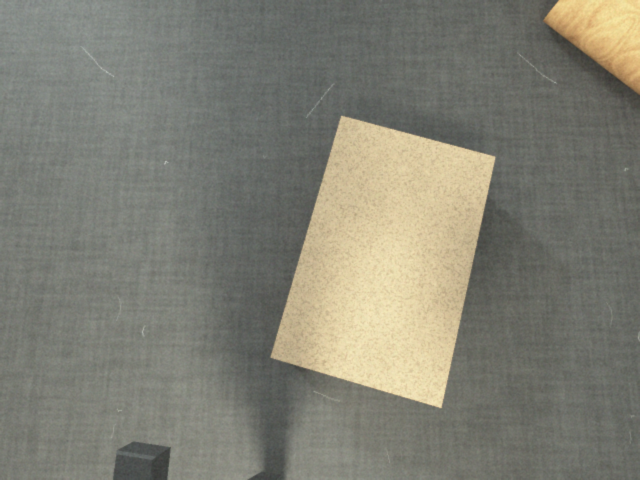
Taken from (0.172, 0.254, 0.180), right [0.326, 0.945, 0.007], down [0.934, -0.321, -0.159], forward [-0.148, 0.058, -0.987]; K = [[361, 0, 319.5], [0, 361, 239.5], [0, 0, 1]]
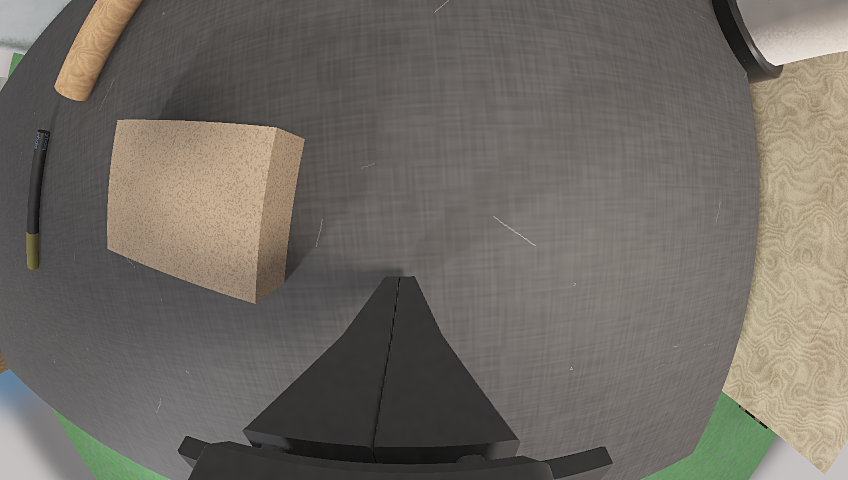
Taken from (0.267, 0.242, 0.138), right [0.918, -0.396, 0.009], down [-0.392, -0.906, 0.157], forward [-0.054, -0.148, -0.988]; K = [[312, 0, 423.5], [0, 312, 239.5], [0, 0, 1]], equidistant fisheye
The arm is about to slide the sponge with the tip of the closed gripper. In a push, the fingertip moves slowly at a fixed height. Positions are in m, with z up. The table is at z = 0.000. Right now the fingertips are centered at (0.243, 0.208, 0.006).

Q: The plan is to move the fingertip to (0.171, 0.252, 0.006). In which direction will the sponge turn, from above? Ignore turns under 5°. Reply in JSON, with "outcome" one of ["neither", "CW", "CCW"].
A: {"outcome": "CW"}

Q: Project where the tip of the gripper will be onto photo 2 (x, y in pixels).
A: (233, 256)

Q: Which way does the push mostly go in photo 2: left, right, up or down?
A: left
